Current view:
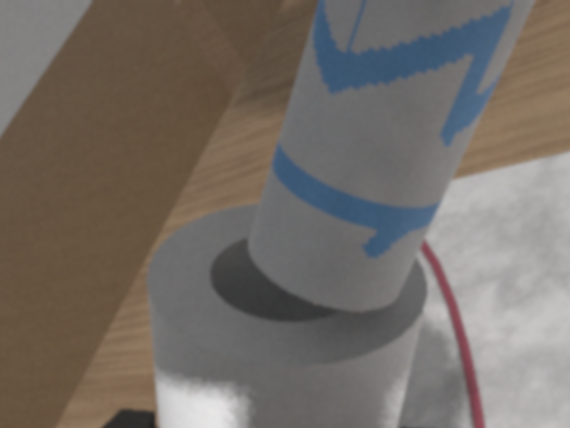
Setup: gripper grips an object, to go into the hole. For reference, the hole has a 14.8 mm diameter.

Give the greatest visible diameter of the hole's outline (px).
154
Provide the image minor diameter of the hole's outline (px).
88
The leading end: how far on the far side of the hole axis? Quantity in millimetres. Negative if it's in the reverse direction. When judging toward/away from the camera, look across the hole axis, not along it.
-3.3
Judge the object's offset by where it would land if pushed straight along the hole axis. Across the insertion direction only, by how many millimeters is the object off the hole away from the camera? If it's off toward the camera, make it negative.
-3.3 mm
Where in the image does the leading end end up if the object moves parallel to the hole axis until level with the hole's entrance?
[320, 297]
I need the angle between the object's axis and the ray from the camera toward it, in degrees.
63
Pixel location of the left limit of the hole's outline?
[210, 268]
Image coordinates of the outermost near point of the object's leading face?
[322, 309]
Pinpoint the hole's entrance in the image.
[286, 274]
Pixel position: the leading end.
[323, 267]
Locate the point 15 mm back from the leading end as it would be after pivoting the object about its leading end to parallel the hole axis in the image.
[342, 97]
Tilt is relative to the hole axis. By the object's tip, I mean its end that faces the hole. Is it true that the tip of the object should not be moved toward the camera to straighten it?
Yes
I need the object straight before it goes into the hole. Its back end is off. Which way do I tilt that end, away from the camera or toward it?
Toward the camera.
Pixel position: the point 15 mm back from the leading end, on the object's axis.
[386, 98]
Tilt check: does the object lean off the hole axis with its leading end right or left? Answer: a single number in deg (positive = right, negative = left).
-13
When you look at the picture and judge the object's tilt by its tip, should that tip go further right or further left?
The tip should go further right.
